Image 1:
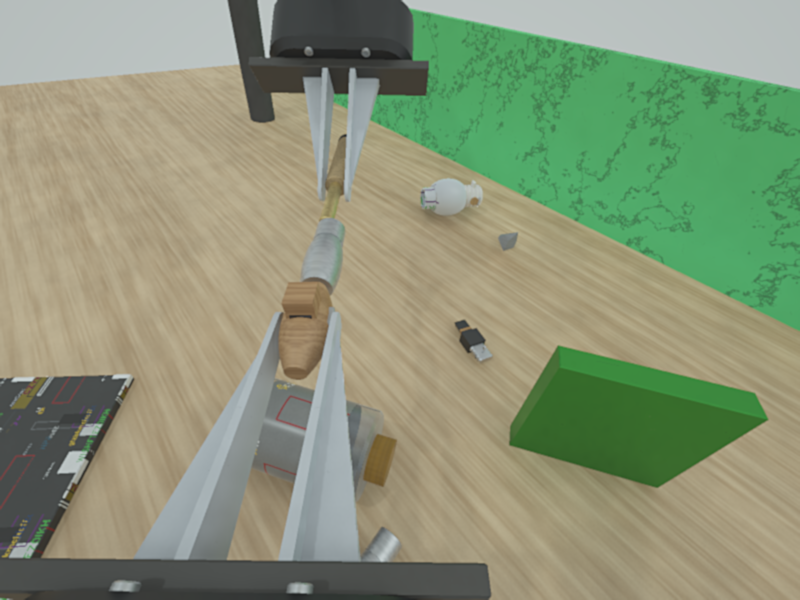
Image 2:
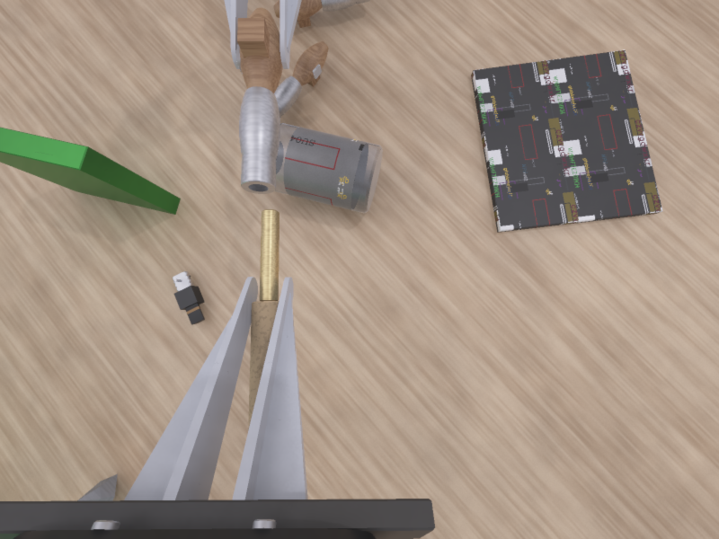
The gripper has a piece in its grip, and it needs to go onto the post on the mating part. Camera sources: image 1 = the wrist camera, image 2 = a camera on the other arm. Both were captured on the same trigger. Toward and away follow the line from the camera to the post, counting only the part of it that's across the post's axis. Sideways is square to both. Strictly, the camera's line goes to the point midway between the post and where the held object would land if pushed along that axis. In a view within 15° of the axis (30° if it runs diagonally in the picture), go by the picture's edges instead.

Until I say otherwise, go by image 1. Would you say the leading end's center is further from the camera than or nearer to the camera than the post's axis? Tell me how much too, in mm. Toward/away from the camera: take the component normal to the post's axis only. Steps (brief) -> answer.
Image 1: leading end at (331, 229), post at (326, 223)
Image 2: leading end at (258, 187), post at (270, 211)
Let g be the gap along the axis, d the offset away from image 1's camera, and s the offset to the right in image 1
s ≈ 3.5 mm
In image 1 it looks 2.3 mm out along the axis: 0.58 g + 0.81 d - 0.01 s = 2.3
In image 2 it looks 9.8 mm out along the axis: 0.95 g - 0.26 d - 0.18 s = 9.8
Solving: g = 9.8 mm, d = -4.2 mm
Answer: Nearer, 4.2 mm
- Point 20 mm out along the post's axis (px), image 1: (319, 246)
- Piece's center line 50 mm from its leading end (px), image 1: (314, 299)
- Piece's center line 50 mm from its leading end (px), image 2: (261, 84)
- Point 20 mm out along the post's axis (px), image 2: (271, 168)
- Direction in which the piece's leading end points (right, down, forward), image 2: [0.02, 0.99, -0.14]
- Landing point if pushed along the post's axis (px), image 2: (258, 209)
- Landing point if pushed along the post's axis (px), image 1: (334, 219)
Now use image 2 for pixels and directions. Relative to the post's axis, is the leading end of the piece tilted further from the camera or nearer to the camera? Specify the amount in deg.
0°
